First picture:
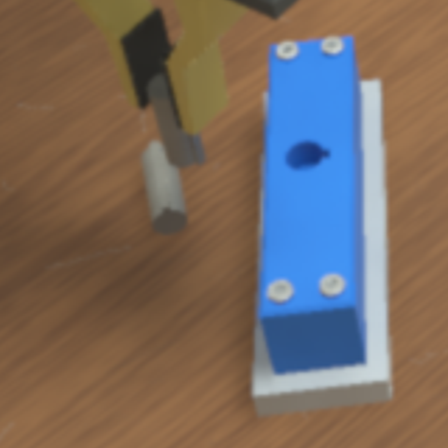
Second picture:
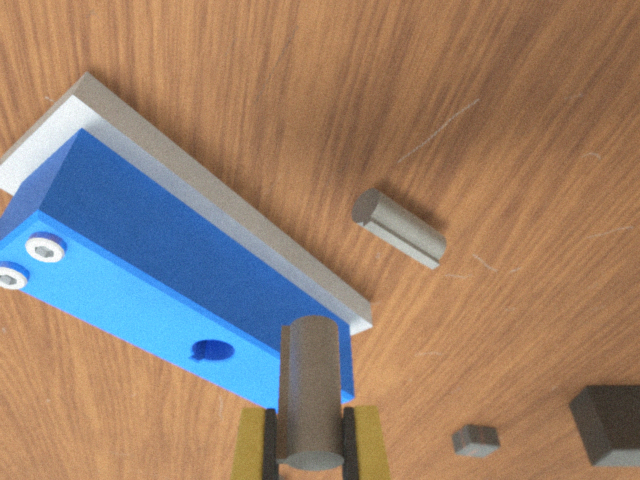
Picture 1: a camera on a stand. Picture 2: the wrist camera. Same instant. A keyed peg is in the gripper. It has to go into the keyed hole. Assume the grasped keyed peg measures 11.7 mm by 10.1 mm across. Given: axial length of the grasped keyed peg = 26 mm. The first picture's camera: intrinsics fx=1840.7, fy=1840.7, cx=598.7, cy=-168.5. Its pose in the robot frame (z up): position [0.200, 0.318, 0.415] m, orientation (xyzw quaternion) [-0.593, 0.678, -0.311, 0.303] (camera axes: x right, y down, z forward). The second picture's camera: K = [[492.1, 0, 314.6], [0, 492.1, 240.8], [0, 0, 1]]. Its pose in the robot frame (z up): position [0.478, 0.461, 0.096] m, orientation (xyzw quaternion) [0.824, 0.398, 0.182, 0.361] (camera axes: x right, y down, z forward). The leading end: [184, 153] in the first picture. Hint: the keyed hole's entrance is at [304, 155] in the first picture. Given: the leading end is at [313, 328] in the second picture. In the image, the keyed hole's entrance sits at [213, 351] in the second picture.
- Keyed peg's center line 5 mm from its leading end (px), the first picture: [181, 141]
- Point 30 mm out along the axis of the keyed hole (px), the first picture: [288, 78]
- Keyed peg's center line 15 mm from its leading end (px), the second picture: [314, 397]
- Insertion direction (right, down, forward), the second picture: [-0.01, -0.74, 0.67]
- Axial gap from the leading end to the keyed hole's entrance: 6 mm
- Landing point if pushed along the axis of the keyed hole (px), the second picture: [313, 304]
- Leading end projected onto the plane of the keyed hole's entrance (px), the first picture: [188, 168]
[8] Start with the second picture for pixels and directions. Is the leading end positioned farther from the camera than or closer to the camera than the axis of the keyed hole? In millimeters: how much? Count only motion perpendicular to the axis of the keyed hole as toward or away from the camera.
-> 22 mm closer
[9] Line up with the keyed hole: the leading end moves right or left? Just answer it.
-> Left
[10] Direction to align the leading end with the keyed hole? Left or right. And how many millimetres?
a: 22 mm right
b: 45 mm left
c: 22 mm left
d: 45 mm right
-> c
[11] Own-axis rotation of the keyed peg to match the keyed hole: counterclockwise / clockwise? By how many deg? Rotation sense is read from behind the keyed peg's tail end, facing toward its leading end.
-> 38 deg counterclockwise
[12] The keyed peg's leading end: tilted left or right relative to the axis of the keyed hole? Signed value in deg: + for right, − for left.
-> 0
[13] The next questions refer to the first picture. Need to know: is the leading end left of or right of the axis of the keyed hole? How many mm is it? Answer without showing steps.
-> 31 mm left
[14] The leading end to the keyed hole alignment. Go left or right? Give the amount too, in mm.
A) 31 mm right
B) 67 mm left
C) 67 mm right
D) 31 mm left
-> A
